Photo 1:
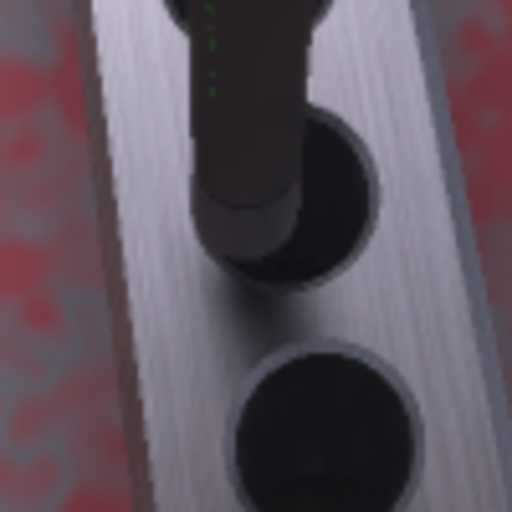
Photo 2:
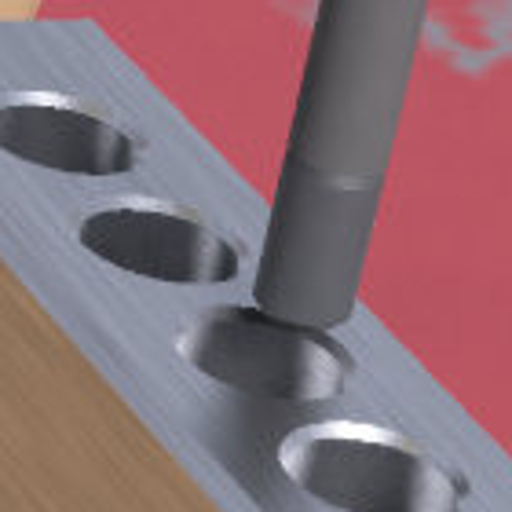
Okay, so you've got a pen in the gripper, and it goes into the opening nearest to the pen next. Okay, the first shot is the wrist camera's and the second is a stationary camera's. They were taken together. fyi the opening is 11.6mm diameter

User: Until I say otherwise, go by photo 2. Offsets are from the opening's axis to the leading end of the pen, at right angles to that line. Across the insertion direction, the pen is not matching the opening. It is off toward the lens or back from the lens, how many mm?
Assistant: Back from the lens, 2.7 mm.

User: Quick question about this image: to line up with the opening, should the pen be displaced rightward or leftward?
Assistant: It should be displaced leftward.

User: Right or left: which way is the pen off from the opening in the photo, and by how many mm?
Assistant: Right, 1.6 mm

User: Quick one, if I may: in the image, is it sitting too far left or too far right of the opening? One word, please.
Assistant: right
